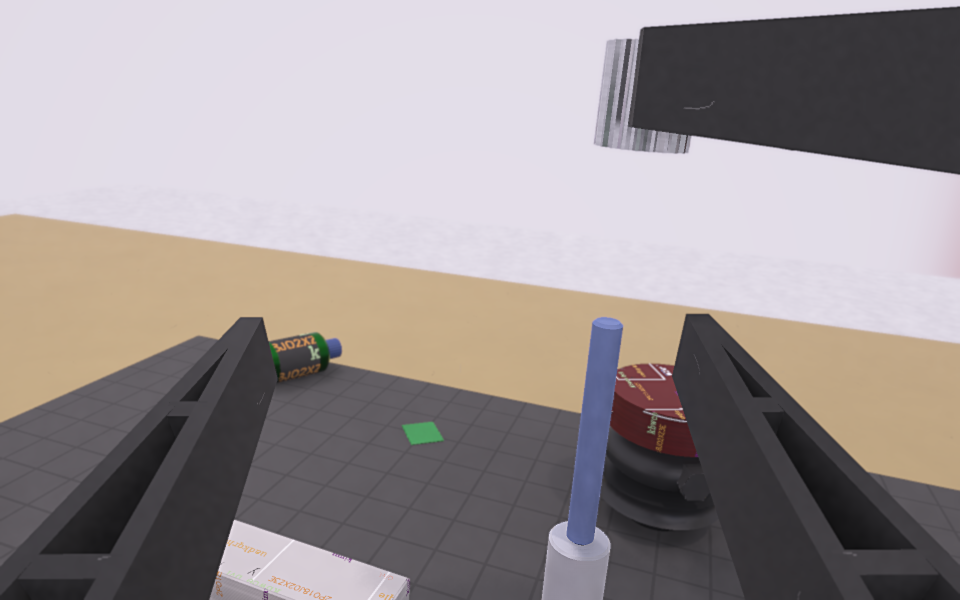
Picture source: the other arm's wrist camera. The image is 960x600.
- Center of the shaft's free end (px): (608, 321)
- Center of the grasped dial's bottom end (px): (640, 148)
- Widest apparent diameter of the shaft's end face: 25 px
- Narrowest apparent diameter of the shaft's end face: 7 px
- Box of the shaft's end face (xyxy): [596, 317, 620, 325]
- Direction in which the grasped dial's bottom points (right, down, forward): [-0.07, 0.95, 0.32]
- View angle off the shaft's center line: 72 deg
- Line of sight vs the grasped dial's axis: 86 deg
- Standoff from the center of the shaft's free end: 34.4 mm
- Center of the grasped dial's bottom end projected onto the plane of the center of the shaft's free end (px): (618, 309)
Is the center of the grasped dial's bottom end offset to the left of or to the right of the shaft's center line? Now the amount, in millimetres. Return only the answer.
Right, 1.9 mm
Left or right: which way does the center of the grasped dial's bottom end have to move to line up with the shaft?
Left
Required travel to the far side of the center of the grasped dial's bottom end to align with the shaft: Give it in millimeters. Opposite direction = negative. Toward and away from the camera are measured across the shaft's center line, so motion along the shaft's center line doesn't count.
-9.3
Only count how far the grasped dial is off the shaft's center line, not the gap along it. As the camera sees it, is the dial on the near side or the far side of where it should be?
the far side
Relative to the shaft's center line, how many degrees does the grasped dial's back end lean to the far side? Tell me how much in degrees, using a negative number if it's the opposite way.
-1
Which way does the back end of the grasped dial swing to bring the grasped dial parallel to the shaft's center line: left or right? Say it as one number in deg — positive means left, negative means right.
1
